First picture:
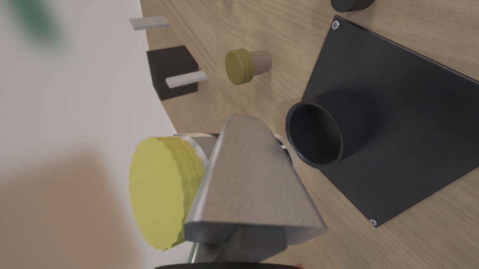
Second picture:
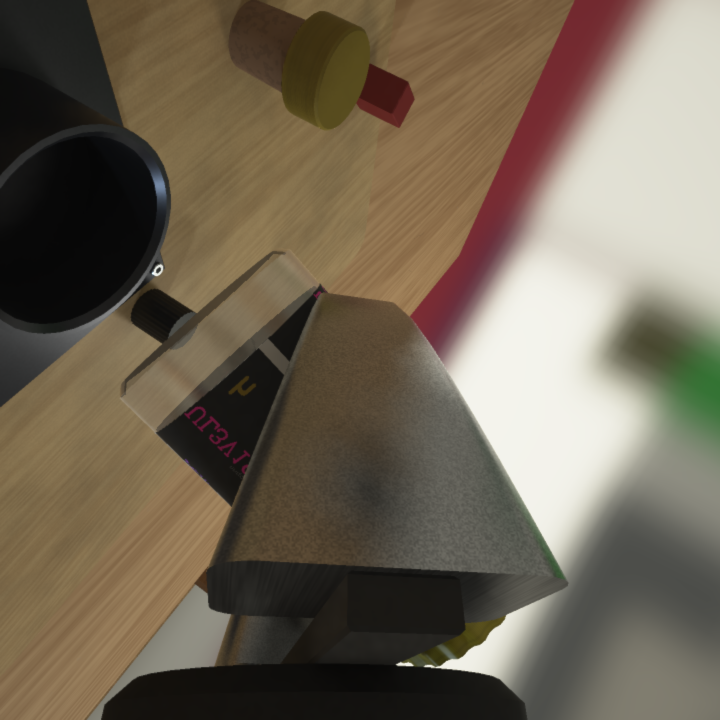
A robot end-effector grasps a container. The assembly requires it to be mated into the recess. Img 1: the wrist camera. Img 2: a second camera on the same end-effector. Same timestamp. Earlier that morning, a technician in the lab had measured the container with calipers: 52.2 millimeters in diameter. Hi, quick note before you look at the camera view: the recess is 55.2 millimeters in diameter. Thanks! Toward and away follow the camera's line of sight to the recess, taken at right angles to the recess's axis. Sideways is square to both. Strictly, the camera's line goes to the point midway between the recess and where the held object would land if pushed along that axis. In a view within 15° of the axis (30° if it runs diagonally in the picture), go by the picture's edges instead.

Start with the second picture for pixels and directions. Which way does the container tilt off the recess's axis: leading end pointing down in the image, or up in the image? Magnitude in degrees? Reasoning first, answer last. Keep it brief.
Leading end at [202, 315]
20 mm back along its center line: [259, 376]
If it were straight, that would be at [269, 358]
The difference has a component of 21.1 px down in the image
At about 4.23 px/mm, that's 21.1 / 4.23 = 5.0 mm
Its rear end leans asin(5.0 / 20) = 14° that way, so its leading end points up in the image
=> 14 degrees up

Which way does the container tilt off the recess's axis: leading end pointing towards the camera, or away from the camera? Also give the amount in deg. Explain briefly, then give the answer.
If it were straight, the container would be seen about 63° from end-on
It's seen about 88° from end-on
Its rear end leans 88 - 63 = 25° away from the camera, so its leading end points towards the camera
=> 25 degrees towards

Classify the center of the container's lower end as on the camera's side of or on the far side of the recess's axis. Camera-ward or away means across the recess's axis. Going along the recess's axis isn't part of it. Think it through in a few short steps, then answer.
The second picture: leading end at [202, 315], recess at [86, 239]
The first picture: leading end at [270, 165], recess at [310, 136]
Let g be the gap along the axis, d the offset away from the second picture's camera, and s the offset downward in the second picture
s ≈ 0.4 mm
In the second picture it looks 28.9 mm out along the axis: 0.76 g + 0.65 d = 28.9
In the first picture it looks 37.3 mm out along the axis: 0.74 g - 0.42 d - 0.52 s = 37.3
Solving: g = 45.6 mm, d = -8.9 mm
=> Camera's side
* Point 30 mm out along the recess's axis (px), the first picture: [284, 148]
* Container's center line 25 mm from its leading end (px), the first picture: [251, 170]
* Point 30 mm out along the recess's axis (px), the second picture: [170, 293]
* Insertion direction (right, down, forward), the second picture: [-0.84, -0.51, 0.20]
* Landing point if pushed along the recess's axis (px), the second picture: [64, 227]
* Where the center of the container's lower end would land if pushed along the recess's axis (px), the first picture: [310, 145]
